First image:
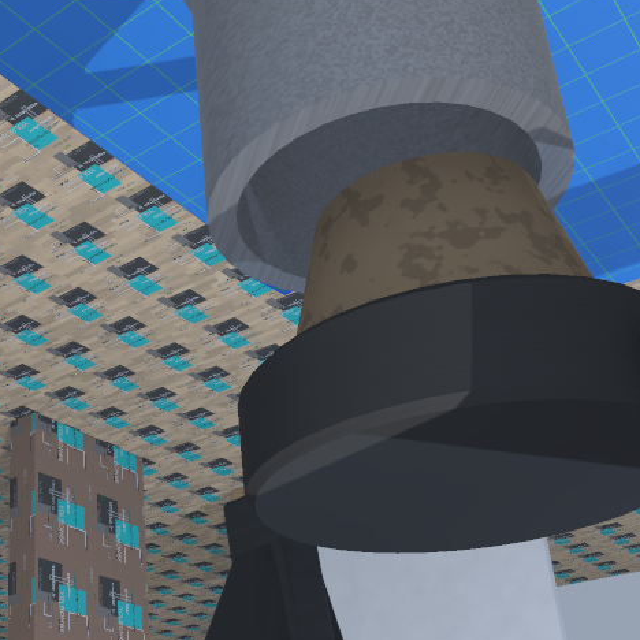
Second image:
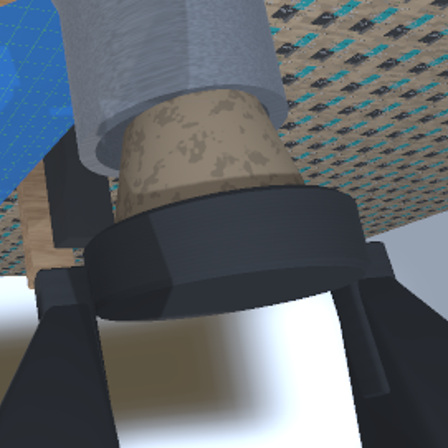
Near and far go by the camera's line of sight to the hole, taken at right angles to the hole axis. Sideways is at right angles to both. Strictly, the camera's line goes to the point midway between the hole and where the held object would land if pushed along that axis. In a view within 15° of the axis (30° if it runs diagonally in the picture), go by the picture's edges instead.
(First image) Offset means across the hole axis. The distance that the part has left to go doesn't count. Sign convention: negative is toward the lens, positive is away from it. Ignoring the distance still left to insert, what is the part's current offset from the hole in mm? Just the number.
5.0
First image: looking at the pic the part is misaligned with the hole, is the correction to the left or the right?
to the left
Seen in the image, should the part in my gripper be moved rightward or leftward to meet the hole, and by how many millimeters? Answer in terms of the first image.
Leftward, 4.0 mm
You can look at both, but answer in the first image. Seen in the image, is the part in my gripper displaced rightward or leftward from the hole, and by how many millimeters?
Rightward, 4.0 mm
